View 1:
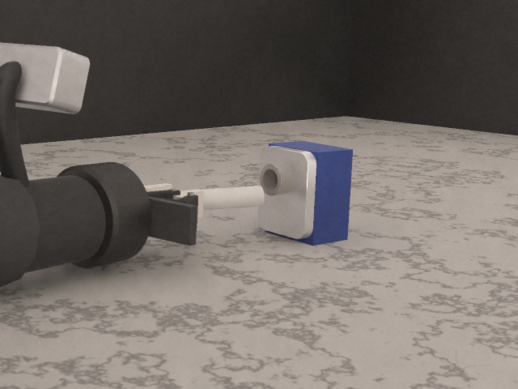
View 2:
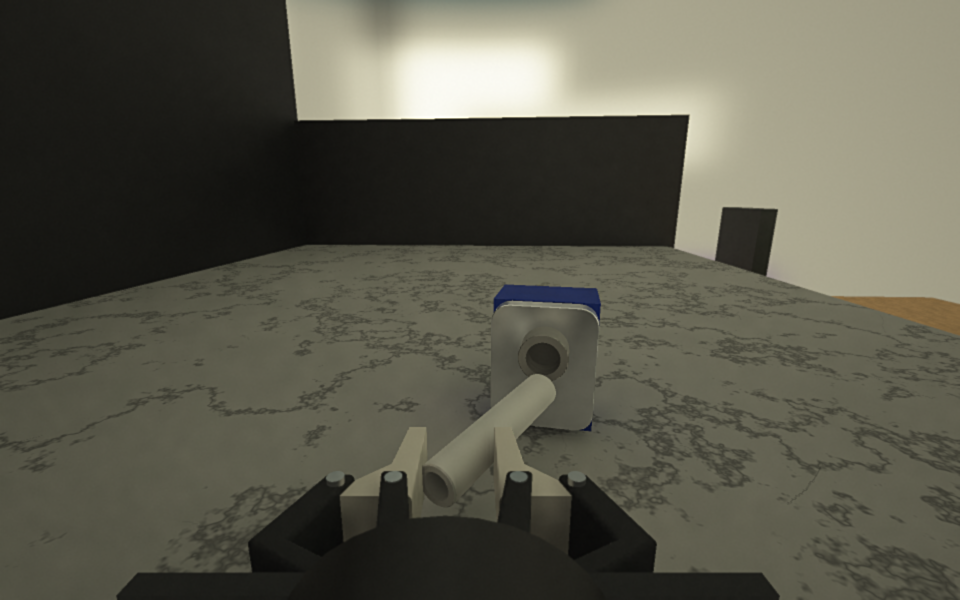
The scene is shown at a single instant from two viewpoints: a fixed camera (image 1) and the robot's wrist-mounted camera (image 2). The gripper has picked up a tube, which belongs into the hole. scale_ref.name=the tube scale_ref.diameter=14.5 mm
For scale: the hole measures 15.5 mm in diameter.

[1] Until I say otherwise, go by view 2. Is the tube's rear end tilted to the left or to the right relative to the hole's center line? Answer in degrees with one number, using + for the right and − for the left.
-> -20

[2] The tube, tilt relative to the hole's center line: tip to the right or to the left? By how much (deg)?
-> 20 degrees right

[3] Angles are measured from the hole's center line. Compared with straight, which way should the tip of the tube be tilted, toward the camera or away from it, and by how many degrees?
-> Away from the camera, 5°

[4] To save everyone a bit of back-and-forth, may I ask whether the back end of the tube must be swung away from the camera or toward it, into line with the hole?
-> Toward

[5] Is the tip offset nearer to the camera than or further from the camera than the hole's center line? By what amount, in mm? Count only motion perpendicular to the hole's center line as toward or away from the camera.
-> 10.9 mm further
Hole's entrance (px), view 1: (270, 179)
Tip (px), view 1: (260, 196)
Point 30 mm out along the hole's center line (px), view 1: (237, 183)
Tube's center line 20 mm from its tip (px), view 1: (233, 197)
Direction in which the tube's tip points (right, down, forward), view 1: [0.93, -0.06, 0.35]
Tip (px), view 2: (540, 389)
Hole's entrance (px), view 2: (542, 359)
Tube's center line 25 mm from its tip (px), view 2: (512, 415)
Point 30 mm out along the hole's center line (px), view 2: (537, 387)
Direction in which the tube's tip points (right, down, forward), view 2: [0.55, -0.25, 0.80]
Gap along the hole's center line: 8.4 mm
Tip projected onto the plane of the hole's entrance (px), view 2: (541, 381)
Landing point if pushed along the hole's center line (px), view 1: (269, 195)
